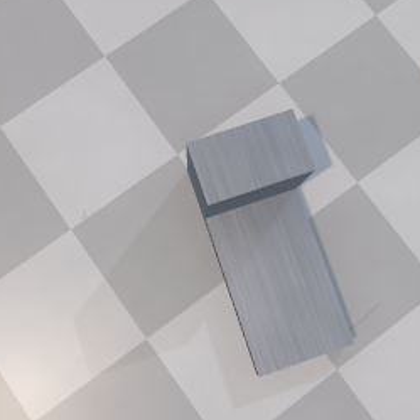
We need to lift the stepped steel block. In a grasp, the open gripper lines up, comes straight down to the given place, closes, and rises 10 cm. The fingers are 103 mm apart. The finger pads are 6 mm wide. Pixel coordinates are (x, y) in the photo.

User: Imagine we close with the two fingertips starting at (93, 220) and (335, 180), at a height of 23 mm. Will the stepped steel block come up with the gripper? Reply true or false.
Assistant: true
